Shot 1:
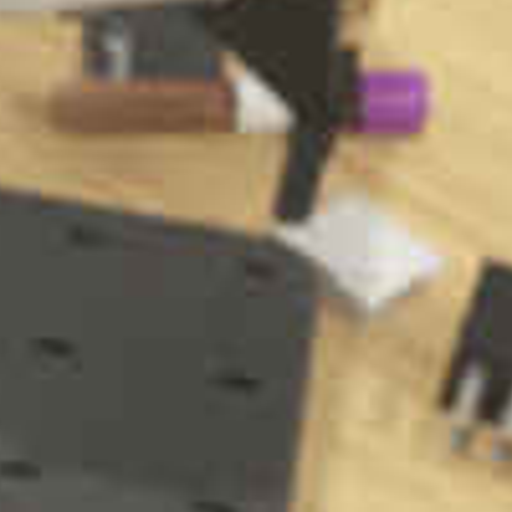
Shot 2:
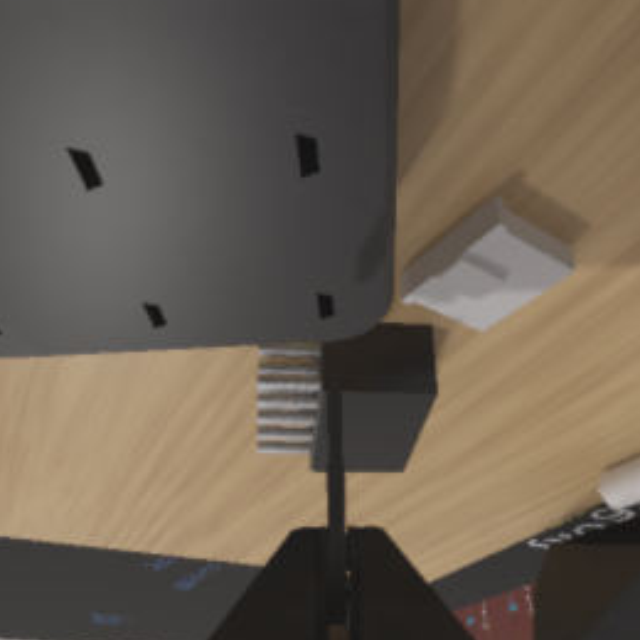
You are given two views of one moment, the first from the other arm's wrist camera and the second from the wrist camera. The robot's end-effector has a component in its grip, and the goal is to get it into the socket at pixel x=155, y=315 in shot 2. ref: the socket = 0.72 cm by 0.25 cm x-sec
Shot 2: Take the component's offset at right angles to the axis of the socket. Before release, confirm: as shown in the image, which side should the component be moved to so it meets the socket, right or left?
Left
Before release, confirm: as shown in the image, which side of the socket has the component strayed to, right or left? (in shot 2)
Right
